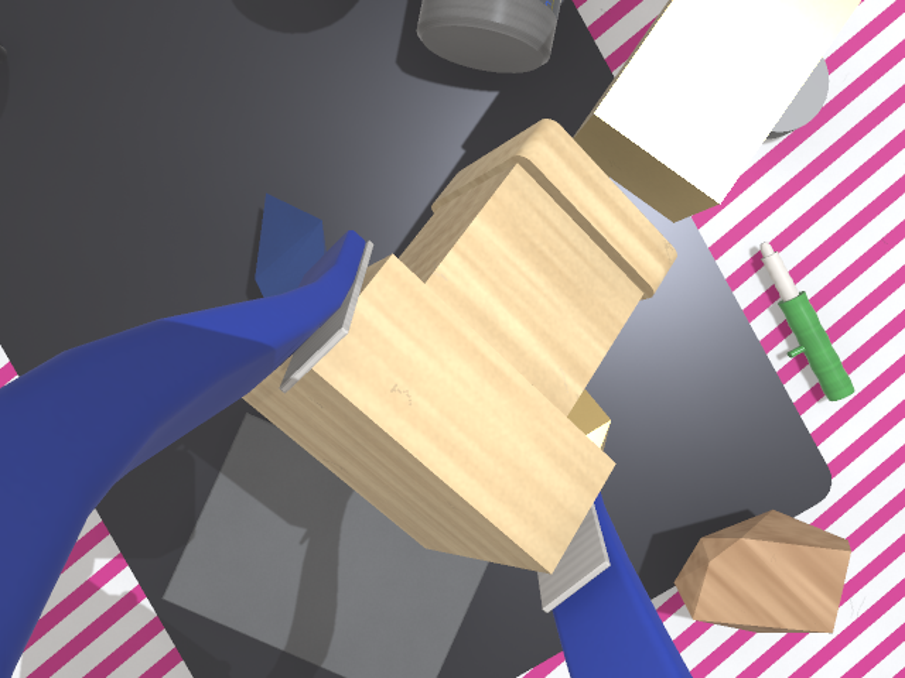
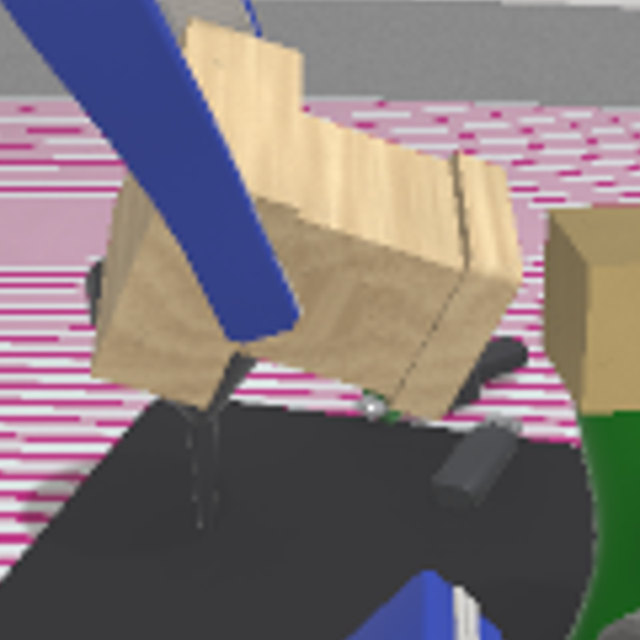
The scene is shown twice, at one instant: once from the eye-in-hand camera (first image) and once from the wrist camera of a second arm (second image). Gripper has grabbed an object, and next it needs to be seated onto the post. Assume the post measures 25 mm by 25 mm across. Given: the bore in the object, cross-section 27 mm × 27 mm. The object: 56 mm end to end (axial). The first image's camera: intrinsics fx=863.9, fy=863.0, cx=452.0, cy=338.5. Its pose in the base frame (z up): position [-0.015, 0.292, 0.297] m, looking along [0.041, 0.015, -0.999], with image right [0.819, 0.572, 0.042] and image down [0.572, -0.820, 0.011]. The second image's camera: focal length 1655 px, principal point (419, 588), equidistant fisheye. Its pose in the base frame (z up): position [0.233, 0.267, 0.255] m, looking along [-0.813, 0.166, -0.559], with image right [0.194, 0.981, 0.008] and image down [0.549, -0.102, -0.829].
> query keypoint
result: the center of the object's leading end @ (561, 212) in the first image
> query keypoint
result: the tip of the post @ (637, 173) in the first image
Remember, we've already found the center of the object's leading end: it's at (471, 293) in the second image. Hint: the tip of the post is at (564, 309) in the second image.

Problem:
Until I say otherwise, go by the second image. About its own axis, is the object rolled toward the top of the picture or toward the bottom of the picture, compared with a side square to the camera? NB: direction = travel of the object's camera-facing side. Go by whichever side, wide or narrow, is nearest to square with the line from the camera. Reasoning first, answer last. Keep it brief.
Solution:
Across its leading end, its midline runs from (430, 364) to (515, 218)
Square to the camera, that would run from (440, 387) to (502, 199)
So it's rolled about 34° toward the bottom of the picture
=> Down
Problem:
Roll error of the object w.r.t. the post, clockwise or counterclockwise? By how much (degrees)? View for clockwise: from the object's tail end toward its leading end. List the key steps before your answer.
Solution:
Across its leading end, its midline runs from (430, 364) to (515, 218)
Matched to the post, that would run from (433, 378) to (510, 205)
So it's rolled about 15° clockwise
=> 15 deg clockwise
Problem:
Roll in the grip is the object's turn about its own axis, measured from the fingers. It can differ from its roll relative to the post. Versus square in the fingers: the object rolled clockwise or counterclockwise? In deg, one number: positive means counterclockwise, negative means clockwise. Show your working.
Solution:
Across its leading end, its midline runs from (430, 364) to (515, 218)
Square in the fingers, that would run from (430, 364) to (515, 218)
So it's rolled about 0°
=> 0
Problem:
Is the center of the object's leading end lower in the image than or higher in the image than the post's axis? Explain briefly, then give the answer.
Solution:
Leading end at (471, 293), post at (564, 309)
Gap along the axis ≈ 13.6 mm
Pushed straight on, it lands at (552, 288)
Its miss has a component of 21.7 px toward the top of the picture
Scale that way ≈ 6.19 px/mm
Offset = 21.7 / 6.19 = 3.5 mm
=> Higher
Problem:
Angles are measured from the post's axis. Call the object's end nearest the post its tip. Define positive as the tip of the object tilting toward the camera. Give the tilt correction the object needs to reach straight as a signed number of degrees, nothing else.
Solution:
8
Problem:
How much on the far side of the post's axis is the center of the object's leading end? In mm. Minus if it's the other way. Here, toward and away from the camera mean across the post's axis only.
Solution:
6.1
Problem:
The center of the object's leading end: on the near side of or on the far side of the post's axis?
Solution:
Far side
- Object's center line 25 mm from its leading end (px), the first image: (485, 318)
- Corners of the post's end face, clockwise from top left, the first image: (593, 113), (720, 204), (673, 223), (566, 146)
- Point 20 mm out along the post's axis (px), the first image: (572, 266)
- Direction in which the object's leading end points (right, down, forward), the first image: [0.54, -0.75, 0.39]
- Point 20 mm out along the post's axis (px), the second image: (441, 317)
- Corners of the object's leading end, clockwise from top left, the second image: (505, 162), (526, 280), (436, 429), (424, 305)
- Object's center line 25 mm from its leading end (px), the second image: (327, 247)
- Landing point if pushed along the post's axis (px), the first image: (605, 149)
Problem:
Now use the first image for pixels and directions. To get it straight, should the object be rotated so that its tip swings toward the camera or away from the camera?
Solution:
Toward the camera
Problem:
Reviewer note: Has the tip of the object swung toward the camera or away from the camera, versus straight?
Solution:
The tip has swung 22° away from the camera.
